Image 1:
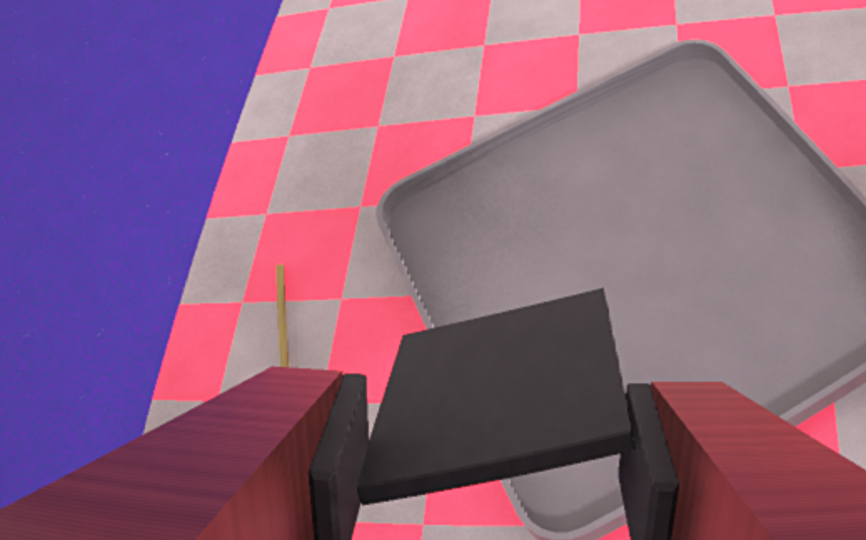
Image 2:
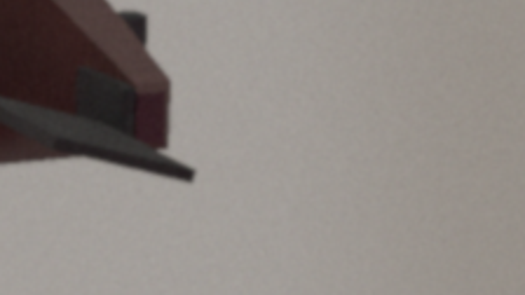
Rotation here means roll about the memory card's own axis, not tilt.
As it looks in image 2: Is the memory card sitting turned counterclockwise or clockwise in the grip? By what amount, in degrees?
Clockwise, 17°
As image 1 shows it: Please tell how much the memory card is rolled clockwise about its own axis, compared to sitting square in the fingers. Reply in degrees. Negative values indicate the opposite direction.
-17
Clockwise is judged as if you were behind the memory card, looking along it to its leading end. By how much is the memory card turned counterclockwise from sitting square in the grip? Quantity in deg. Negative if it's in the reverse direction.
17
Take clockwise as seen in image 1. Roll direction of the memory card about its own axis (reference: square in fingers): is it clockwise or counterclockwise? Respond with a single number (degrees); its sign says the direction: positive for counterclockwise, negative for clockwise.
17
